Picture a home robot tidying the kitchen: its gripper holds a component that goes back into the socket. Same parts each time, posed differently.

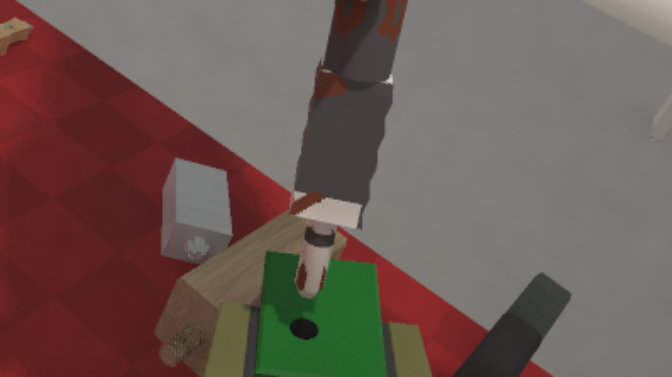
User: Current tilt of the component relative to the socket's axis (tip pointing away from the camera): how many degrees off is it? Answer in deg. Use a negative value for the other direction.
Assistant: -8
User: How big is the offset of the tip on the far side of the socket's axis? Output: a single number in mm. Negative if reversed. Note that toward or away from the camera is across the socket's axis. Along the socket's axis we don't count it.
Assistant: -1.1
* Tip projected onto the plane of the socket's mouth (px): (301, 333)

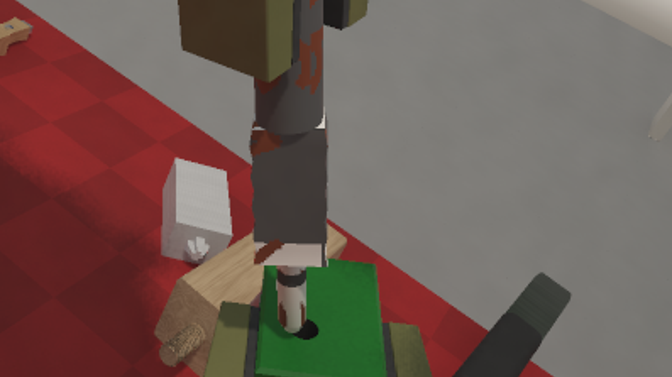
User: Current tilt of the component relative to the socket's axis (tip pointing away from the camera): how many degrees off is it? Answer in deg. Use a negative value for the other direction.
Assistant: -1
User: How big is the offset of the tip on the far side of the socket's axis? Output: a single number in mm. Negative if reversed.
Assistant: -1.8
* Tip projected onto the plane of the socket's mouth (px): (291, 334)

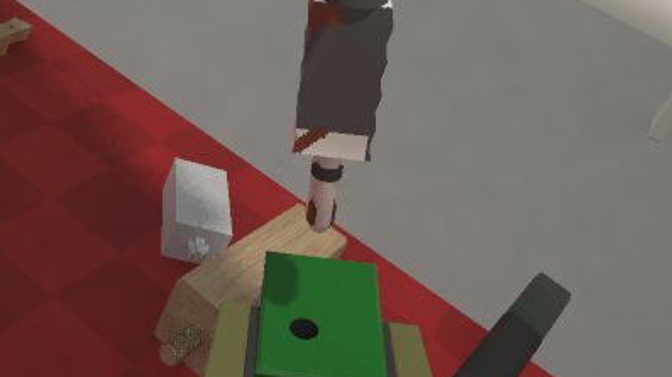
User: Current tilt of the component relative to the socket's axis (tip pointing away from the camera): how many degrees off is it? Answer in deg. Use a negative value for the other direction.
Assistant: 0
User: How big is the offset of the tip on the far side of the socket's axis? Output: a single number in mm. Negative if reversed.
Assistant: 0.0
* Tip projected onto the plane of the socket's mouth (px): (304, 328)

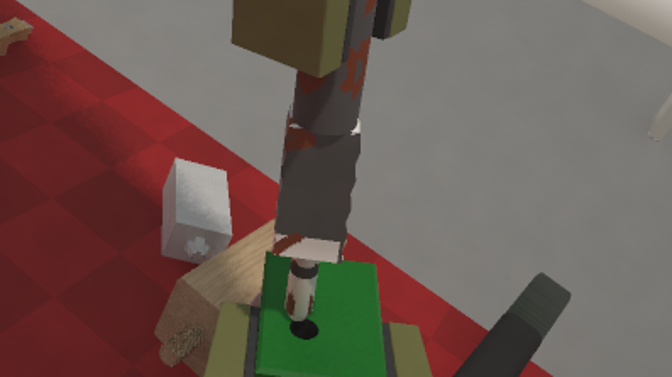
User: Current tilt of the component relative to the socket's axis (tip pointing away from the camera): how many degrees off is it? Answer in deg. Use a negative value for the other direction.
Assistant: 0
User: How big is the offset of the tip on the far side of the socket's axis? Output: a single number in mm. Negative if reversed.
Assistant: 2.5
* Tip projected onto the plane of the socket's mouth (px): (297, 316)

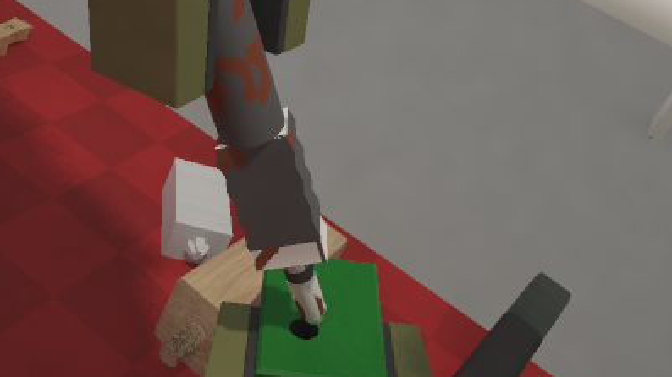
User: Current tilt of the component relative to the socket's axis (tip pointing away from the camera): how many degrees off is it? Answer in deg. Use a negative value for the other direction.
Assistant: 7
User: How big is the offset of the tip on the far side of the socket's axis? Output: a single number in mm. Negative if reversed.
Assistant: -0.4
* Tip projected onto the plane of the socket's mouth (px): (312, 332)

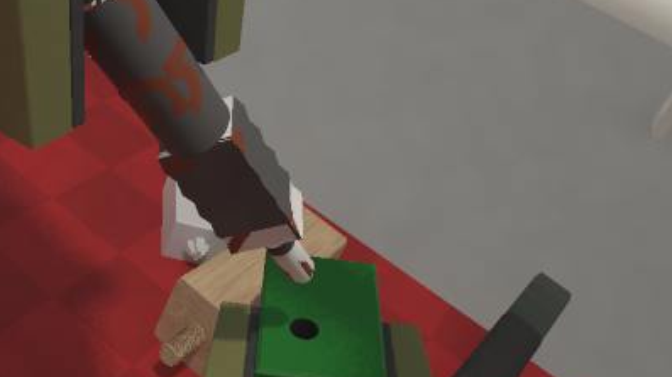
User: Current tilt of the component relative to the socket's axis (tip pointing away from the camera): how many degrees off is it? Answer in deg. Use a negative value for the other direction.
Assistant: 23
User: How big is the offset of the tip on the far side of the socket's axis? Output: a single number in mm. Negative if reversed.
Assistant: -1.9
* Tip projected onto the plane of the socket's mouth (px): (296, 335)

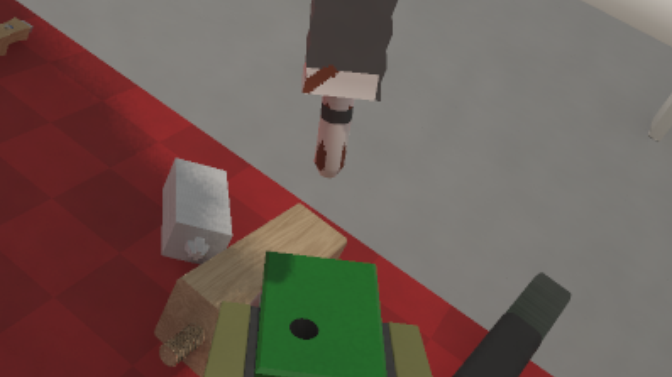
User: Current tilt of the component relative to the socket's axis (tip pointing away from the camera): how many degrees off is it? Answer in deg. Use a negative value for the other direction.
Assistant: 0
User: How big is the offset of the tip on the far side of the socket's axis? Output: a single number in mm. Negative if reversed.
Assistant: 2.8
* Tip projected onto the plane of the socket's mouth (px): (307, 317)
